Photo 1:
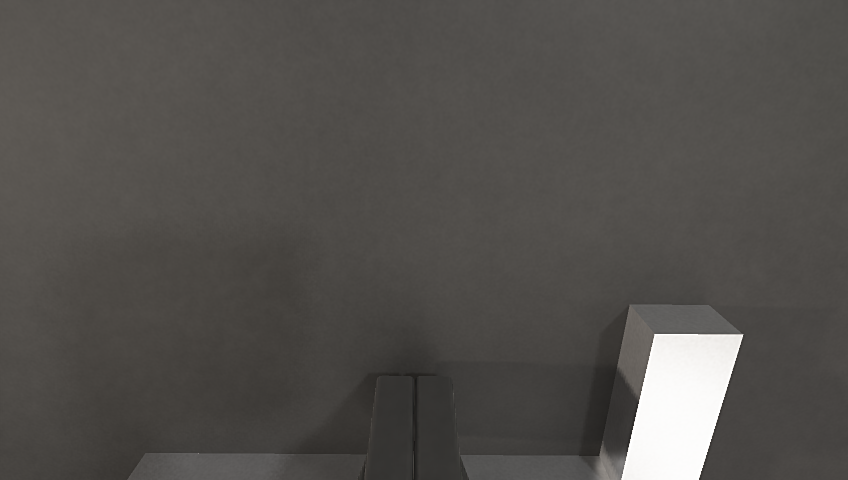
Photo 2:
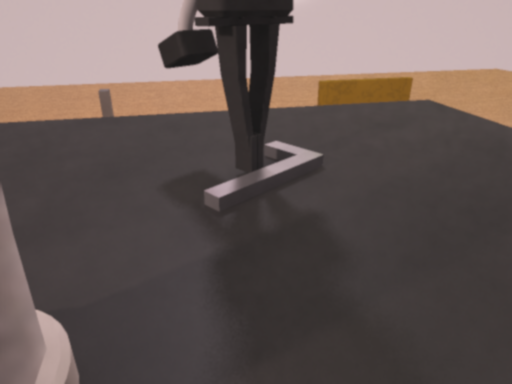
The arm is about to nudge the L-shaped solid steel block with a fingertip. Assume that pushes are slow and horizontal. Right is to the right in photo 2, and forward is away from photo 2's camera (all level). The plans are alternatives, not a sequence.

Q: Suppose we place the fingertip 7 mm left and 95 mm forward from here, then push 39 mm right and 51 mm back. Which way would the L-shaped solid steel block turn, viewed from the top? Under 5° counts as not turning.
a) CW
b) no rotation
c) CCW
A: a

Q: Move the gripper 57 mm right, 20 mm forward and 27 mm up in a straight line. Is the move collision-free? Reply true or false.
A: true

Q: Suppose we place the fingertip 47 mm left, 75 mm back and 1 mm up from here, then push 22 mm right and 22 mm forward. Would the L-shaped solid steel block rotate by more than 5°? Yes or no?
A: No

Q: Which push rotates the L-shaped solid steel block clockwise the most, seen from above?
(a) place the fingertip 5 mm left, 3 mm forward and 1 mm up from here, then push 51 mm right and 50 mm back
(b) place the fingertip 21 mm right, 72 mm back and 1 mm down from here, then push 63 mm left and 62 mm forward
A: (b)

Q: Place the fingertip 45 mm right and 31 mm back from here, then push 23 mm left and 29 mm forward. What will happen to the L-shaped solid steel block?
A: It slides along with almost no turn.

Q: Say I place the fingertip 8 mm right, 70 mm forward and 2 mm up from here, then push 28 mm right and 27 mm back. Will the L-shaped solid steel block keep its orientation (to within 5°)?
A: No

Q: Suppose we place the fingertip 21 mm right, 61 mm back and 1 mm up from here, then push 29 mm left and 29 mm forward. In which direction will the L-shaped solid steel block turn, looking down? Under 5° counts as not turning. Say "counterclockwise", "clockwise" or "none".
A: clockwise
